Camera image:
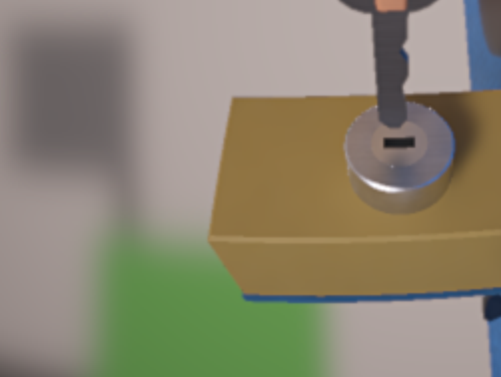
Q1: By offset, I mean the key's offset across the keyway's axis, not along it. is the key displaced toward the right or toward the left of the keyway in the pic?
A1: toward the left
